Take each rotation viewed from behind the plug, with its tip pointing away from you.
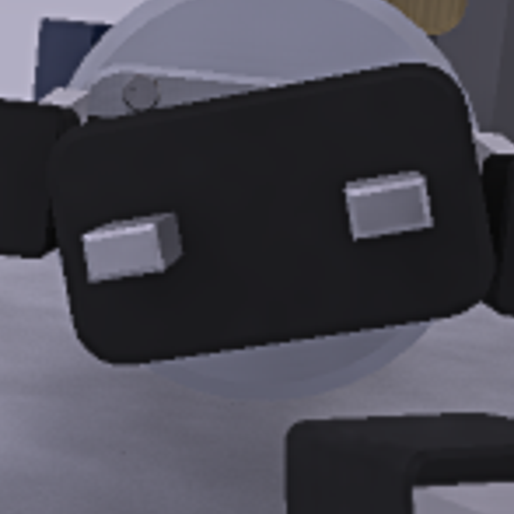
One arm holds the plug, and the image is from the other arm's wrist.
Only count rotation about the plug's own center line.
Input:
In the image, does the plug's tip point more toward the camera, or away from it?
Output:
toward
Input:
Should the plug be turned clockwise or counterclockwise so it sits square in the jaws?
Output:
counterclockwise
